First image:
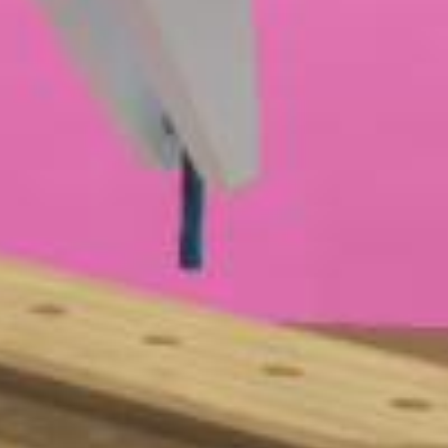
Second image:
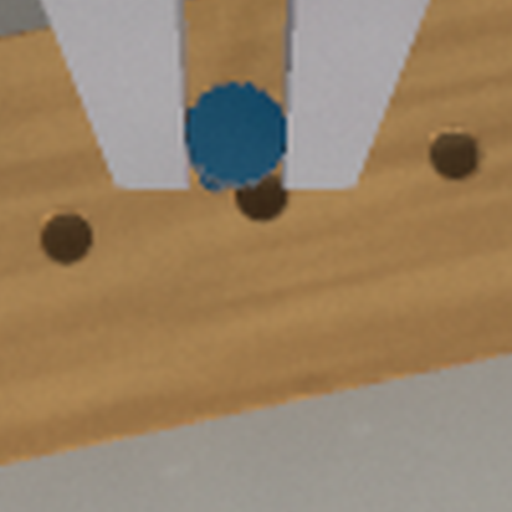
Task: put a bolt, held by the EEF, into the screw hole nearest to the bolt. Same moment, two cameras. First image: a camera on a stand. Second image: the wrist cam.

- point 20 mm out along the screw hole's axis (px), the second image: [271, 157]
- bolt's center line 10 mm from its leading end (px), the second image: [226, 153]
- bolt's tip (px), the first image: [189, 268]
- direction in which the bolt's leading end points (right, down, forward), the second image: [-0.10, 0.07, 0.99]

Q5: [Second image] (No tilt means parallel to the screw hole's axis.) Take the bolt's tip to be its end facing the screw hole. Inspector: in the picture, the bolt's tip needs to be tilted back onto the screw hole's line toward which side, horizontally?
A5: Right

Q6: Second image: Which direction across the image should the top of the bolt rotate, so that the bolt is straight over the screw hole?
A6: Left
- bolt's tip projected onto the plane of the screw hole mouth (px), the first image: [182, 348]
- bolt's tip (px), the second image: [216, 174]
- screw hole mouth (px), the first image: [161, 339]
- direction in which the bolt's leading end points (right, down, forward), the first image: [-0.03, 0.98, 0.20]
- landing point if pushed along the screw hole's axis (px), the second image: [215, 191]
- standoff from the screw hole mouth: 9.8 mm
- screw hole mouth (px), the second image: [262, 194]

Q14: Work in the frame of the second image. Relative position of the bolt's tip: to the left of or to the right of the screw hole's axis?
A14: left

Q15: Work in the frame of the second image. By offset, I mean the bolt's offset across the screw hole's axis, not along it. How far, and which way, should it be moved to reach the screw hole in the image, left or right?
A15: 4.0 mm right
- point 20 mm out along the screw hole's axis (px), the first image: [175, 176]

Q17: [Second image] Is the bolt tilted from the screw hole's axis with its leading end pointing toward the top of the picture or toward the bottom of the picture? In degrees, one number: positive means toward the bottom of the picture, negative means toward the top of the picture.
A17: 0

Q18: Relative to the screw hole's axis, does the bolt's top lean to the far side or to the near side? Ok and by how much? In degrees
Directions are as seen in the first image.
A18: 3° to the far side
